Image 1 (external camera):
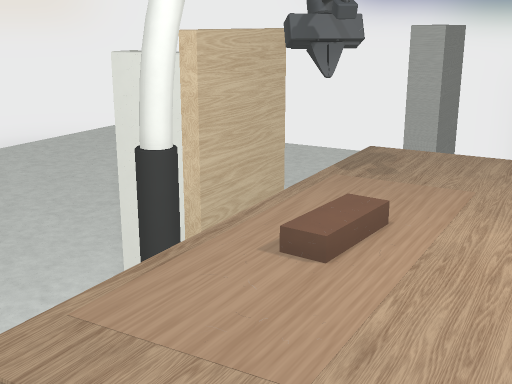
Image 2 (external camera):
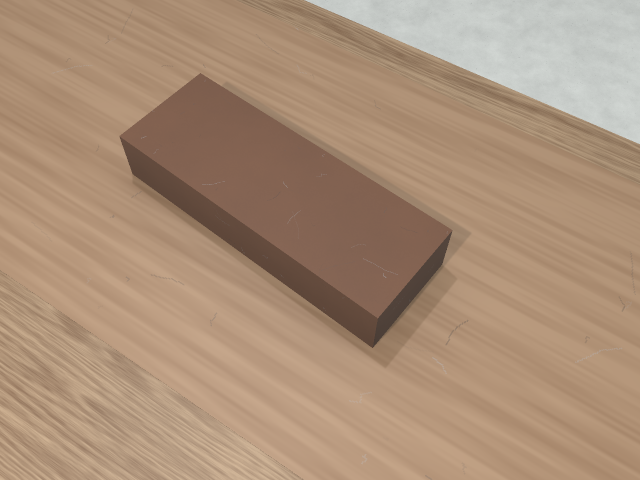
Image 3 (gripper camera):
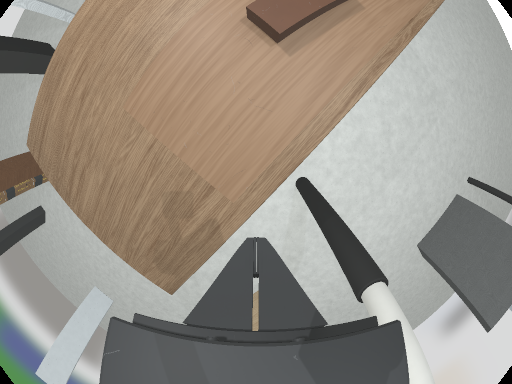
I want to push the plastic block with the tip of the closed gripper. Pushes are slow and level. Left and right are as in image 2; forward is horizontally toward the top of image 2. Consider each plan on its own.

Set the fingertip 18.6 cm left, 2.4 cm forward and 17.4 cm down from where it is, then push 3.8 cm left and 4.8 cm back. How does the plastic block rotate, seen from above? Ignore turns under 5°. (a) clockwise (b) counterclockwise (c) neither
a

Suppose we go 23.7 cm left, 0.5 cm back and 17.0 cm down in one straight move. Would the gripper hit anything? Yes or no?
Yes

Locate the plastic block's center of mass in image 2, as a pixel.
[279, 199]
